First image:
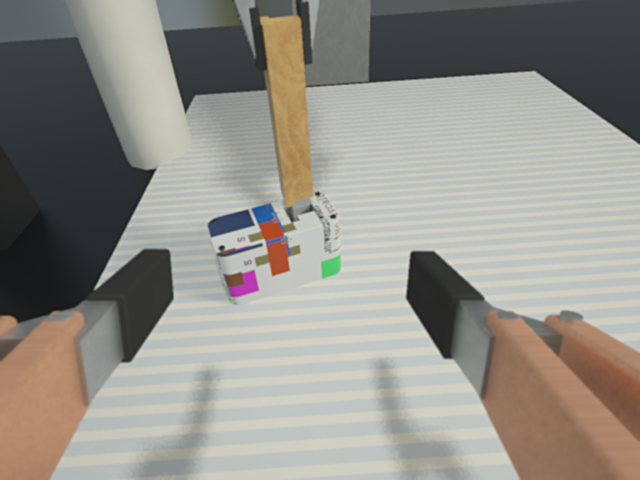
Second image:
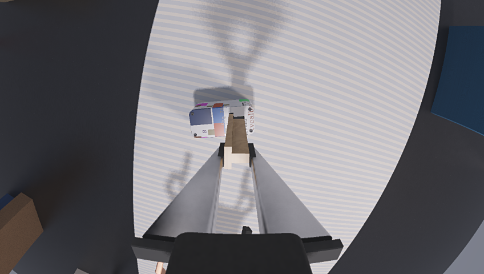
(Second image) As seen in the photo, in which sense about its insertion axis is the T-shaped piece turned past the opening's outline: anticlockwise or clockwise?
clockwise
